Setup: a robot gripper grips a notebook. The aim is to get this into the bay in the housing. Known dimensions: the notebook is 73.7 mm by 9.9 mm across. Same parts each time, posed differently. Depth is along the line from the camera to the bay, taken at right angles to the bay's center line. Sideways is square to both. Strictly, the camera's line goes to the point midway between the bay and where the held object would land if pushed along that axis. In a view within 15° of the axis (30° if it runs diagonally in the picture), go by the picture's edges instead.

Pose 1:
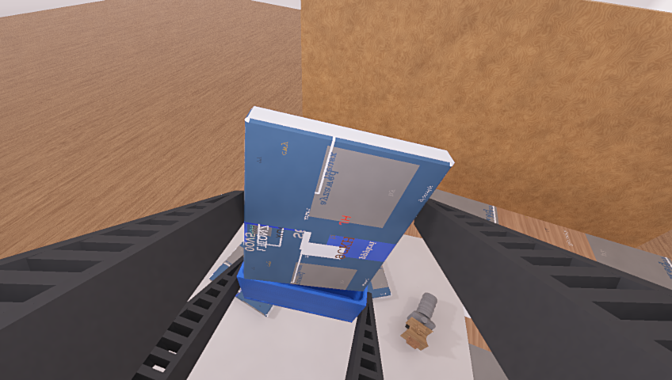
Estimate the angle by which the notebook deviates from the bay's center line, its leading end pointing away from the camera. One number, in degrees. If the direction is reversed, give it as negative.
-7

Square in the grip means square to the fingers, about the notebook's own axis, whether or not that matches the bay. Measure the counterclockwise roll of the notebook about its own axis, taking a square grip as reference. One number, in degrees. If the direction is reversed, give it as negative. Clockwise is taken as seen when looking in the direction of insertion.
2

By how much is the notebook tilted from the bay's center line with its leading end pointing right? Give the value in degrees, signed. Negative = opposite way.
-4

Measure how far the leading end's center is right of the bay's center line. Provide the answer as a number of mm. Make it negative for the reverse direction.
1.0

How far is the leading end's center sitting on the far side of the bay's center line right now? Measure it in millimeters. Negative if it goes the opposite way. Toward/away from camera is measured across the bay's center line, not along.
-3.1
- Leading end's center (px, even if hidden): [306, 278]
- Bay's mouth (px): [305, 276]

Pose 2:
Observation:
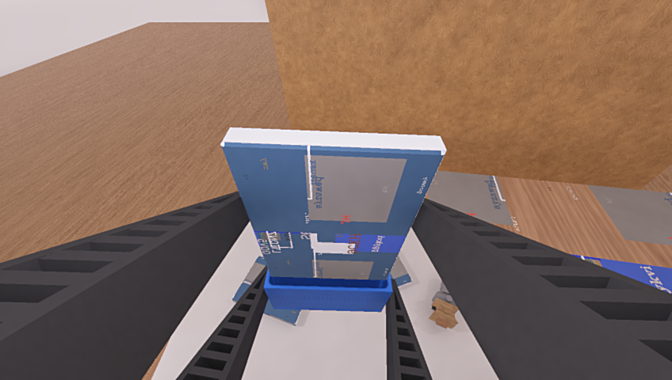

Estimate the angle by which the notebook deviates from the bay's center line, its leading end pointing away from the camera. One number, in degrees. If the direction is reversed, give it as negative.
0

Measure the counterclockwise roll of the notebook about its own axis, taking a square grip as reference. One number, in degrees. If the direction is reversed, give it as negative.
0

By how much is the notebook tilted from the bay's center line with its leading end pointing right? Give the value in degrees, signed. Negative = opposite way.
0

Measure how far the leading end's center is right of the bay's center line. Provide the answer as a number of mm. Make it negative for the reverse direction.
0.0

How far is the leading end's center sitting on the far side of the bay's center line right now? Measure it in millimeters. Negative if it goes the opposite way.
0.0
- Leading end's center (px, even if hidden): [329, 271]
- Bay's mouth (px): [328, 275]

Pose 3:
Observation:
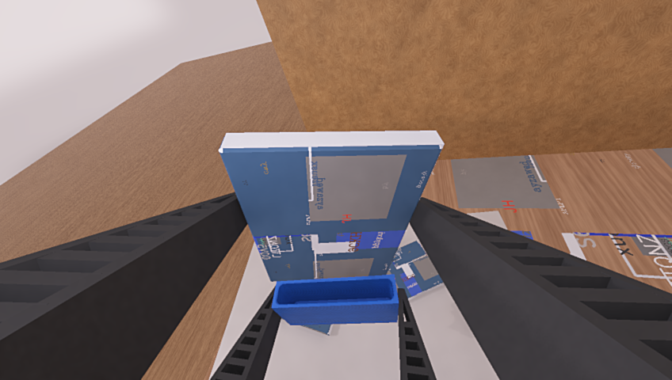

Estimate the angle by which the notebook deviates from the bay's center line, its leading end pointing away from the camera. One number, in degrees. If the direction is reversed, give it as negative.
5

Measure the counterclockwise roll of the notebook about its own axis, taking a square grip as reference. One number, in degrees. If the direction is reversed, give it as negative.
5

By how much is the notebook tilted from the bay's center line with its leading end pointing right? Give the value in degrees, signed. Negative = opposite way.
-10

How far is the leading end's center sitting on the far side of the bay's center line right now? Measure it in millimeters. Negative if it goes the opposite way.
7.0
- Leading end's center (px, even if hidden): [329, 271]
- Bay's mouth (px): [333, 291]

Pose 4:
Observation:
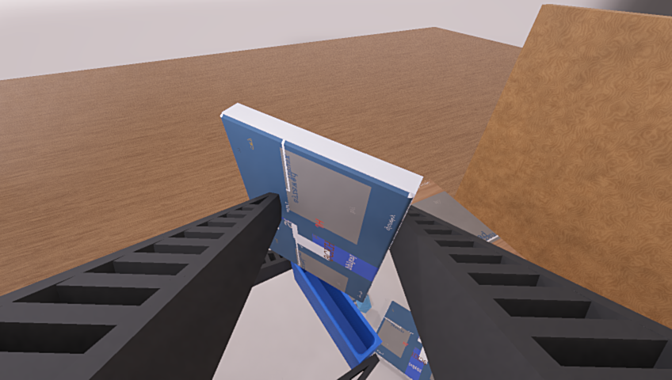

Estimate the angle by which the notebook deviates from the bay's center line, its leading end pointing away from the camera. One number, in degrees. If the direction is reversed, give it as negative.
3

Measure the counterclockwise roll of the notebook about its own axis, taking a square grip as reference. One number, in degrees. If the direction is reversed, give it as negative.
-28

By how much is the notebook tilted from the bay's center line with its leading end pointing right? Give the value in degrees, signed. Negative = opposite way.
-1

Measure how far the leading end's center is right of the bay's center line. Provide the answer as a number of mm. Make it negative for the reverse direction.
-10.9

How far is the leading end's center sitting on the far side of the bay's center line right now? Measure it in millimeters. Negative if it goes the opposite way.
10.5
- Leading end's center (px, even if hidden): [314, 267]
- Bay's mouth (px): [331, 294]

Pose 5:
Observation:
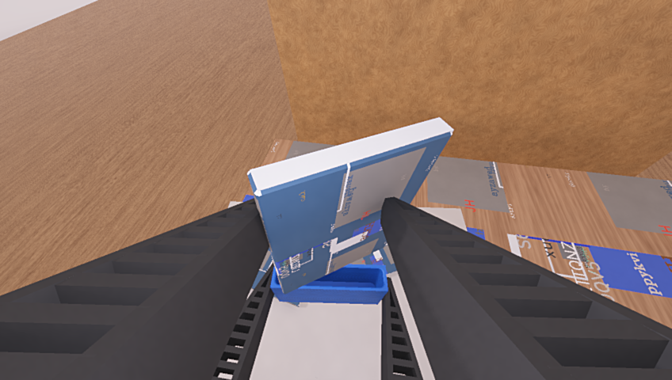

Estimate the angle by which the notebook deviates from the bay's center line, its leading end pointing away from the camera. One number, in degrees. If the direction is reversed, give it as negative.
-1

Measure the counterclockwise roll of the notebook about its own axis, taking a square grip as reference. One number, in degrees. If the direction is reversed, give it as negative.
28

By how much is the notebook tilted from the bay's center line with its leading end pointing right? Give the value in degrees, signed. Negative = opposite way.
-3

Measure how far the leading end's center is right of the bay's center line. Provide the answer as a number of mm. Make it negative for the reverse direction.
2.9

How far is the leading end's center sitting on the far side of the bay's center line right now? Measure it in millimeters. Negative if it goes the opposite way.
2.4
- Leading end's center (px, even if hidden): [335, 262]
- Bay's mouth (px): [329, 276]

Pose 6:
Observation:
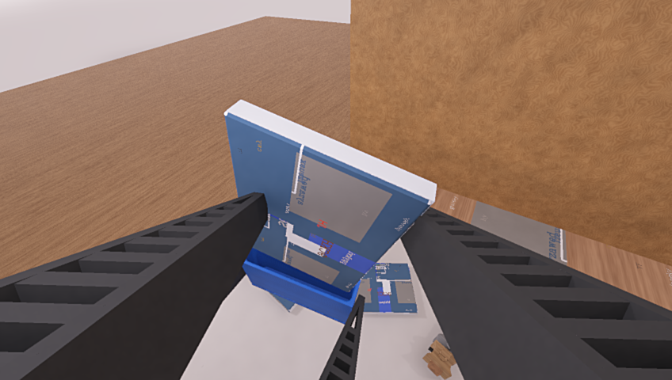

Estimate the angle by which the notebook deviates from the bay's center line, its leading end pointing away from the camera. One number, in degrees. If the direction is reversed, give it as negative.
8

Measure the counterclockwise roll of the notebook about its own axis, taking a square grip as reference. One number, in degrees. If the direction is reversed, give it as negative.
-20

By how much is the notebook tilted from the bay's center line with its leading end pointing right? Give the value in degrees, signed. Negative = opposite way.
-9

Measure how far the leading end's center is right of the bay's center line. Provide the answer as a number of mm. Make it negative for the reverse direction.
1.1

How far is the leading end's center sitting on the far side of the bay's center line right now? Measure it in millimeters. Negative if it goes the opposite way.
1.4
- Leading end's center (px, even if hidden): [299, 261]
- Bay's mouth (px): [298, 270]

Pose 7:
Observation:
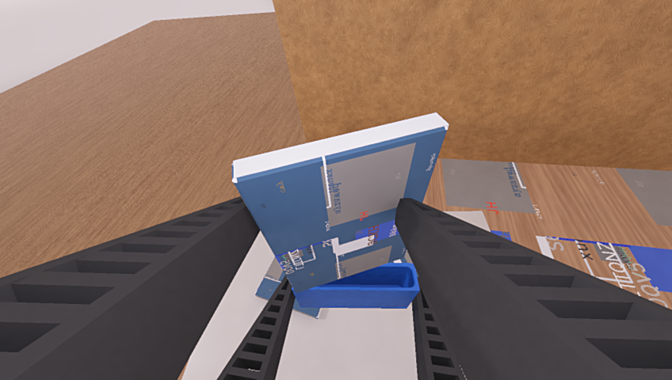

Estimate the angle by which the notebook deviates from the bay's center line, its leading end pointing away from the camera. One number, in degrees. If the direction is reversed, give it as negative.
0

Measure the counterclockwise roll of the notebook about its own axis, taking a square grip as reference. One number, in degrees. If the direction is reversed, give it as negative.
18

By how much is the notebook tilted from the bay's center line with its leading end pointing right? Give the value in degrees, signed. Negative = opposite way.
2

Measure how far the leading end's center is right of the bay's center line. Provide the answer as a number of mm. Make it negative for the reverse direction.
-3.8

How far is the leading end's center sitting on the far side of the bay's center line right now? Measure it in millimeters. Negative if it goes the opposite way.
1.5
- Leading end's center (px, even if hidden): [349, 268]
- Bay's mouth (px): [354, 275]
